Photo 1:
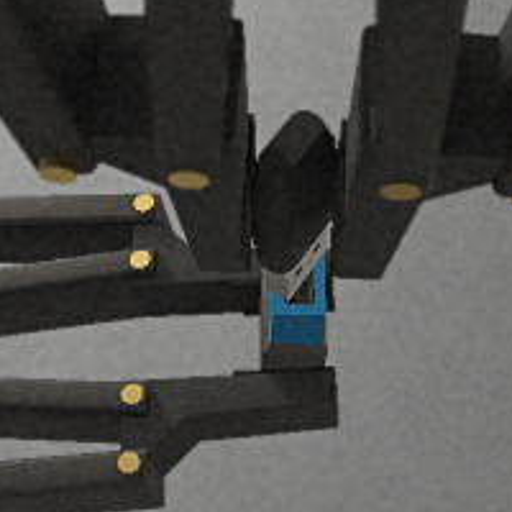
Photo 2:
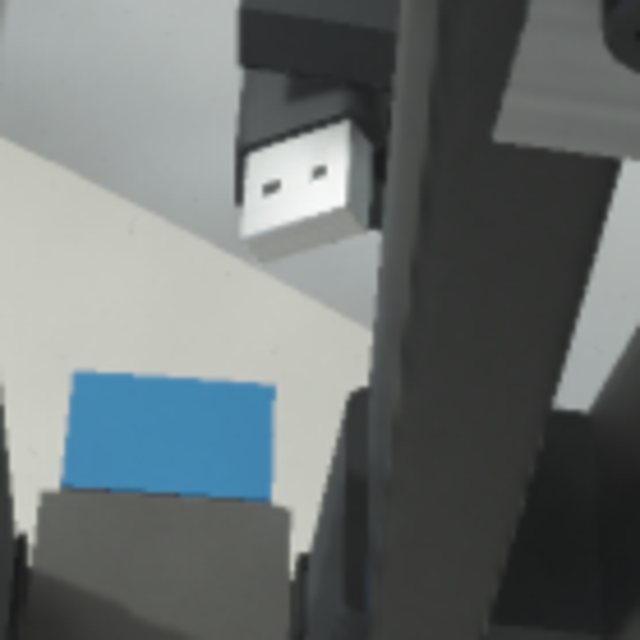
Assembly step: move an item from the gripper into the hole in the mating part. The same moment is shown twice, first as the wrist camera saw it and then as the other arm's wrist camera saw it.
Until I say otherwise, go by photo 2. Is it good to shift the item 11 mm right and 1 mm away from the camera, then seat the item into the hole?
Not yet. That move goes the wrong way. Swing the item's rear end 2.4° left and 4.8° away from the camera, pivoting on its leading end. Roll it 35.2° counterclockwise, as seen from its rear end. Move the item 11 mm left and 1 mm away from the camera. Then slide it straight in.

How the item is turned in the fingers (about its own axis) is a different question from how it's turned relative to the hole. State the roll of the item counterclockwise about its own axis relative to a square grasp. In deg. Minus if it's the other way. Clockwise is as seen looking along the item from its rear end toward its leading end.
-31.7

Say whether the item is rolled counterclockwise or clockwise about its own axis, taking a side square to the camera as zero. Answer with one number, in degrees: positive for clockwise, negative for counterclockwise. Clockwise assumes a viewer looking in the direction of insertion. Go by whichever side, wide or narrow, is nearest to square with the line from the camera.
32.2

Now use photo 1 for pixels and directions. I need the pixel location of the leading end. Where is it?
(297, 268)

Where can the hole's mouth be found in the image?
(298, 274)

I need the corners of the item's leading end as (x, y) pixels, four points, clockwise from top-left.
(306, 235), (328, 248), (288, 301), (266, 288)

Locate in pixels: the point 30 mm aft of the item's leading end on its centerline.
(292, 171)

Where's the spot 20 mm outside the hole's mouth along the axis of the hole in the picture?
(306, 219)

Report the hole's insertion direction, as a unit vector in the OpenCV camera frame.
[-0.06, 0.42, 0.91]

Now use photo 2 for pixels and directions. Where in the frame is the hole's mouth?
(171, 413)

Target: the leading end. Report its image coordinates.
(303, 236)

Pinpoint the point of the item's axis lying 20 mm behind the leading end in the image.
(313, 95)

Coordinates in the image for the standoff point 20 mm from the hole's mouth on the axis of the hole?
(182, 258)

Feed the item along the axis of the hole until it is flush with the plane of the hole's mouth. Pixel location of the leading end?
(301, 410)

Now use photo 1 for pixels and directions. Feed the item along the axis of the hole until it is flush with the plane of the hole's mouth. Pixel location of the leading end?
(290, 326)

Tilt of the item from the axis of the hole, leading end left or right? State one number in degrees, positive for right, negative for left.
4.6

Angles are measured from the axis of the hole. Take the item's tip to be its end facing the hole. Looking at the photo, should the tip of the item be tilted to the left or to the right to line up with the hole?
To the left.

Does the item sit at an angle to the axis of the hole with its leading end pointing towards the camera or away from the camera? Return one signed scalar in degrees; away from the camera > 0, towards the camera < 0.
2.8

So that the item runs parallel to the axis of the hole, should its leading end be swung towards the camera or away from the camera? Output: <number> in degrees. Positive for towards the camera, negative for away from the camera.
2.8
